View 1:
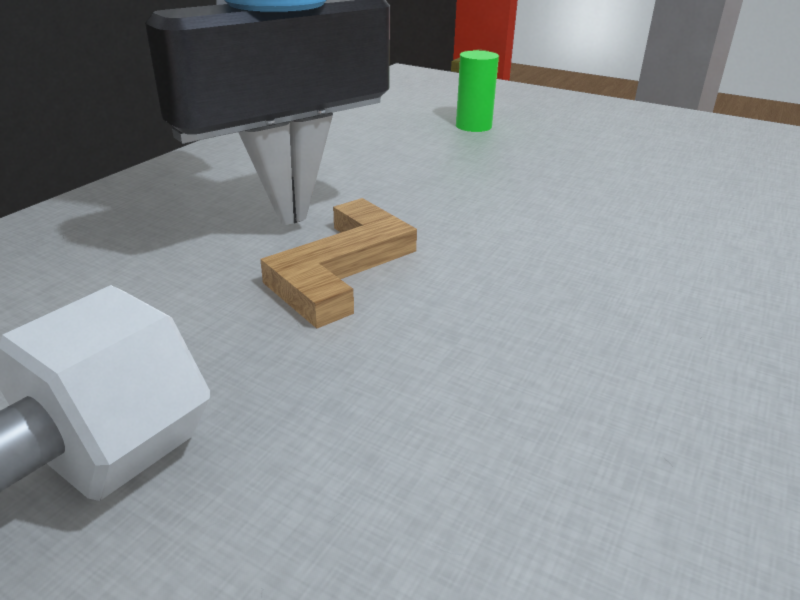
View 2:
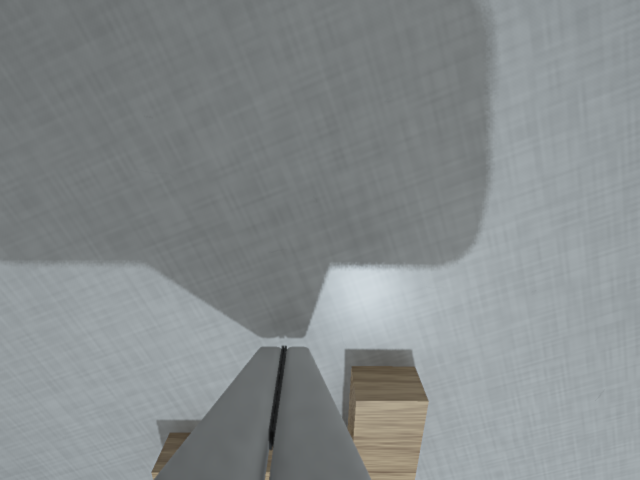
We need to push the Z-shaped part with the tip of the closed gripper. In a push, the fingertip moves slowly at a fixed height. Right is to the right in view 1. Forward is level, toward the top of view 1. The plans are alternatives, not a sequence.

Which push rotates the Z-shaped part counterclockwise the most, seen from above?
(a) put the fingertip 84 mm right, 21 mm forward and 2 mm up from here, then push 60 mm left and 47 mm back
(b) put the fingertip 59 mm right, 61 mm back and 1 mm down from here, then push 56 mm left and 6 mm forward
(a)

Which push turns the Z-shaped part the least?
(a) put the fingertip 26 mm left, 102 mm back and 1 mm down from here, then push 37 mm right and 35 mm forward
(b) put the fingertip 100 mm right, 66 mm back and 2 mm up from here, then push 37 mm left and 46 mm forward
(a)

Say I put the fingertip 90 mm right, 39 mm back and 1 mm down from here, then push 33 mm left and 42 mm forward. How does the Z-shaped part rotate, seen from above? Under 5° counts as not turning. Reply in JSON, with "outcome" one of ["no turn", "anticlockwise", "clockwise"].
{"outcome": "anticlockwise"}

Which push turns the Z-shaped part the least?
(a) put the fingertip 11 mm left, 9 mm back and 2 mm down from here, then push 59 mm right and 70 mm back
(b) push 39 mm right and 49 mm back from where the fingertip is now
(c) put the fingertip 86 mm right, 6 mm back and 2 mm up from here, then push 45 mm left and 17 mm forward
(b)

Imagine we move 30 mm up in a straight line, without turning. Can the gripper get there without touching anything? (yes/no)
yes

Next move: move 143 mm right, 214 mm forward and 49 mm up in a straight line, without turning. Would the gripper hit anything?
Yes.

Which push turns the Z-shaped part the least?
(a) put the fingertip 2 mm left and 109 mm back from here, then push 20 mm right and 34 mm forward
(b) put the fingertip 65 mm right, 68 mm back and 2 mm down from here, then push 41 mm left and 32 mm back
(a)
